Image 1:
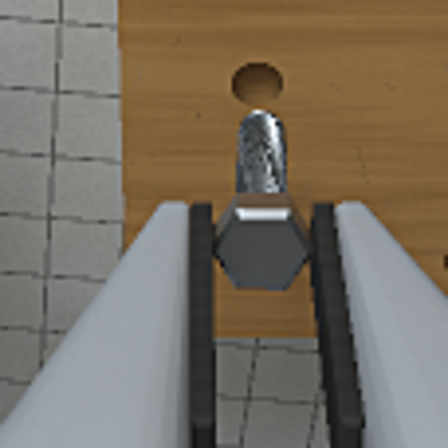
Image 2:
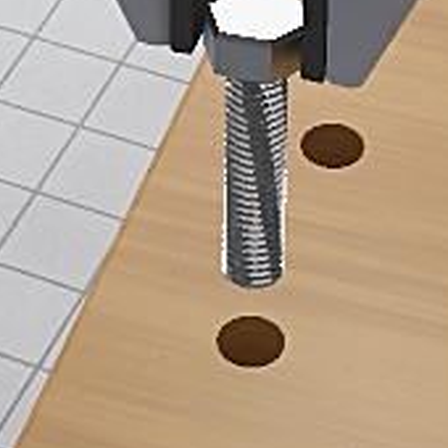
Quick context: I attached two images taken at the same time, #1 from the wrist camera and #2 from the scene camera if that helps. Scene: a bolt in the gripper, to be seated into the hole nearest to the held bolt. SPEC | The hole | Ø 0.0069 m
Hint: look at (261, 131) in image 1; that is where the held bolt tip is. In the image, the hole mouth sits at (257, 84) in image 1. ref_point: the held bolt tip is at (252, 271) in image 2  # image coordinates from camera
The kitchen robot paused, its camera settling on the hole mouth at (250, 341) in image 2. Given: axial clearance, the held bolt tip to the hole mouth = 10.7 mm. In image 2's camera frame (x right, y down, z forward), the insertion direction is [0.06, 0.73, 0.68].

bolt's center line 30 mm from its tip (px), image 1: (261, 252)
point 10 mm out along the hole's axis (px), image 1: (260, 127)
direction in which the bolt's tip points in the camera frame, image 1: [0.05, -0.33, 0.94]
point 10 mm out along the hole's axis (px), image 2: (251, 275)
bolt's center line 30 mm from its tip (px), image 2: (258, 13)
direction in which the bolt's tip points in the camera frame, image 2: [0.04, 0.84, 0.55]
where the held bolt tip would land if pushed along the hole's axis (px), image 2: (251, 343)
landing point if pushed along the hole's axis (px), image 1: (258, 85)
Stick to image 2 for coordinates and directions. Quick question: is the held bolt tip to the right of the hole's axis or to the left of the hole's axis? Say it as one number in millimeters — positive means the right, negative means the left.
+0.1
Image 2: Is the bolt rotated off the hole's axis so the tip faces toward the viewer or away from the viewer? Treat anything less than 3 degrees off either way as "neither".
toward
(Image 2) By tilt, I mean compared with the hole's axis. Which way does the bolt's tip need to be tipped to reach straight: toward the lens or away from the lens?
Away from the lens, by 10°.
